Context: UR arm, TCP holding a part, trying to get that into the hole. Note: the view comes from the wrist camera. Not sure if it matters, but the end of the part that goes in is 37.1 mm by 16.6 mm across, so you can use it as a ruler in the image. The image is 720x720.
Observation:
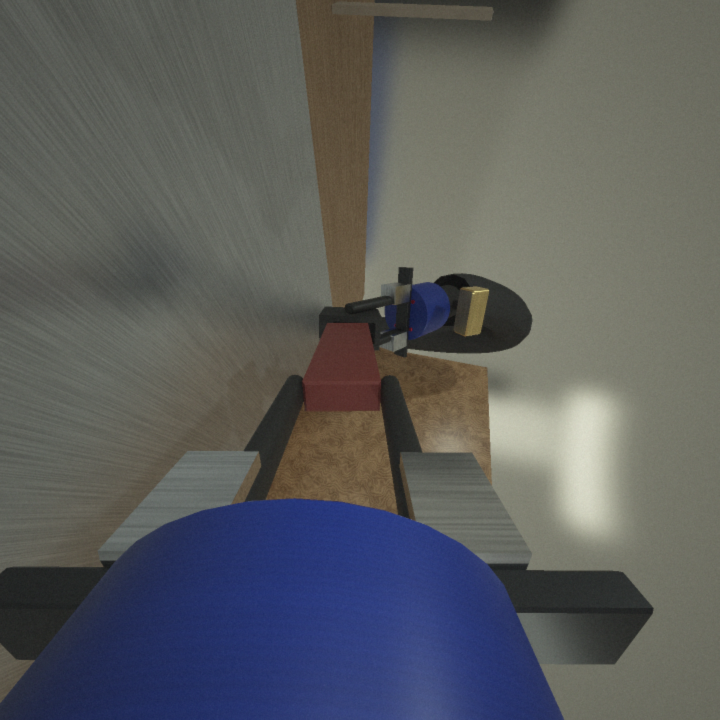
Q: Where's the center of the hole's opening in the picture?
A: (353, 332)
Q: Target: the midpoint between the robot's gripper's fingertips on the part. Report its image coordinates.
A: (342, 387)
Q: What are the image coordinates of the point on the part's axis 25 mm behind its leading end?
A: (347, 338)
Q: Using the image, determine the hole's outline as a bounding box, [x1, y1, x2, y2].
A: [332, 321, 375, 343]
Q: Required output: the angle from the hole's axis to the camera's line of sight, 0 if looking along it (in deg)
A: 15.2
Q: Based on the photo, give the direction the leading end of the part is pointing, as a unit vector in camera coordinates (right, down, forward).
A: [-0.01, -0.36, 0.93]
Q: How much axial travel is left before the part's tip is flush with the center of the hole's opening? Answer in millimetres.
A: Can't tell exactly at this size: about 0 to 25 mm. A closer look would help.
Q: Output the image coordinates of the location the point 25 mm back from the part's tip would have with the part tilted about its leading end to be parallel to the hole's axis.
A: (346, 338)
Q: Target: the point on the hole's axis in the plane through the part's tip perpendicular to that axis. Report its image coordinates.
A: (353, 335)
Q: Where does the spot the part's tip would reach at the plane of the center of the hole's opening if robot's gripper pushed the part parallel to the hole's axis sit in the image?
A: (348, 328)
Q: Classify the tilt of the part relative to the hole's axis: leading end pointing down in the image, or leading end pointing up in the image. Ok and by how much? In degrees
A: 0.0°
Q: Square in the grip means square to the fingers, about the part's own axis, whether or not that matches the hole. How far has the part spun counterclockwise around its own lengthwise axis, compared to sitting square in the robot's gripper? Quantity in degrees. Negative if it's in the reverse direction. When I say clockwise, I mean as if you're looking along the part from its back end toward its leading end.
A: 0.0
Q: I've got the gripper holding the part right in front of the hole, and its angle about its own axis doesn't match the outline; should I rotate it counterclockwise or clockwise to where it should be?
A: Rotate it 2.4° clockwise.
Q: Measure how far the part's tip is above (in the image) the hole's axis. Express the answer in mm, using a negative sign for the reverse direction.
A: +4.1
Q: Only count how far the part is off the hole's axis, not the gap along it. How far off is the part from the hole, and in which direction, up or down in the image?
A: 4.1 mm up
